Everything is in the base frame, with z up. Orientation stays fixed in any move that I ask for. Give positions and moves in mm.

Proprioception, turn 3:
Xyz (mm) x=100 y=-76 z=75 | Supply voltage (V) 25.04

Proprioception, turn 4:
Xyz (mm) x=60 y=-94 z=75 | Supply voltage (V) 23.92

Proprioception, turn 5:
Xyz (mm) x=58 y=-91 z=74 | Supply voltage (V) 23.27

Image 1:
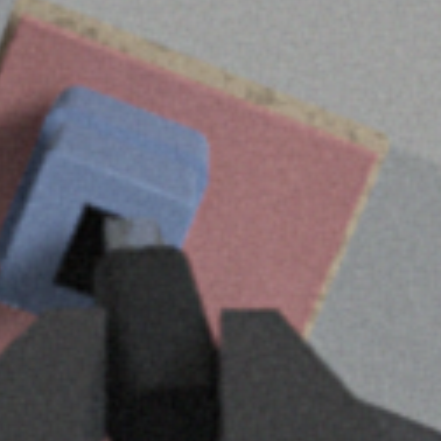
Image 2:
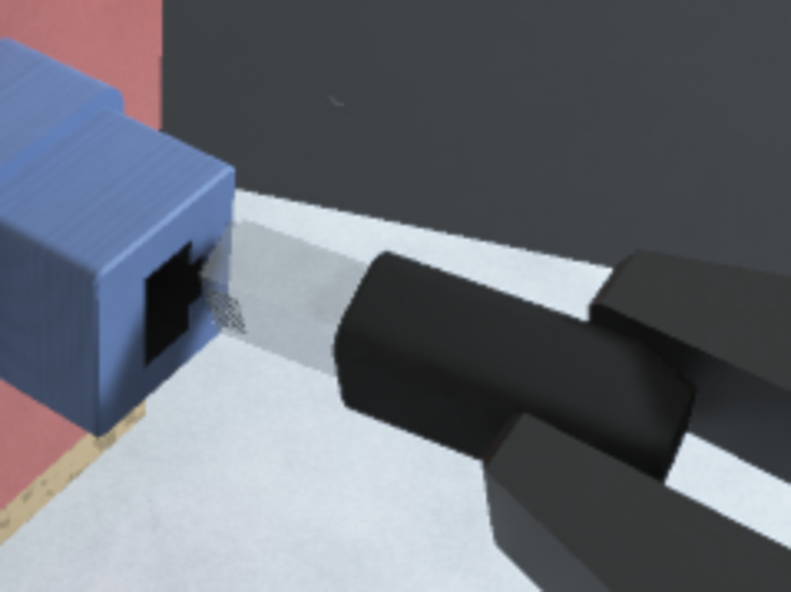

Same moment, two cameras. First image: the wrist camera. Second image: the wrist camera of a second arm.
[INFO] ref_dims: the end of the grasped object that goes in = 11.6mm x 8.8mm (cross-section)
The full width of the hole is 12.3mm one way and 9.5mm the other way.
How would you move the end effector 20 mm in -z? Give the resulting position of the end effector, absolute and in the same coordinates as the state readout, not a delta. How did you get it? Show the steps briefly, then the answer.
Now at x=58 y=-91 z=74
Move by x=0 y=0 z=-20
x: 58 + 0 = 58
y: -91 + 0 = -91
z: 74 - 20 = 54
So: x=58 y=-91 z=54
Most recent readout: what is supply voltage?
23.27 V
